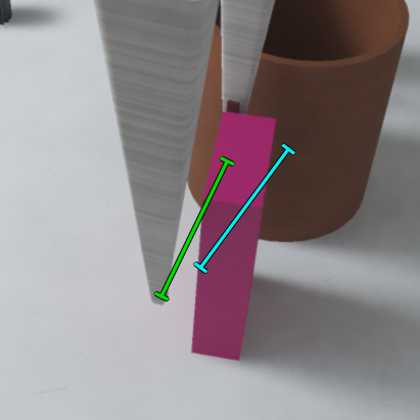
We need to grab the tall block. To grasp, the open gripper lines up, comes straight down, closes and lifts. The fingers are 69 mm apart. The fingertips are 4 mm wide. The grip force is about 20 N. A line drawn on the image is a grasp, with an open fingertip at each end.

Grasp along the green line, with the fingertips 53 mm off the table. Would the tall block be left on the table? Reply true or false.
true
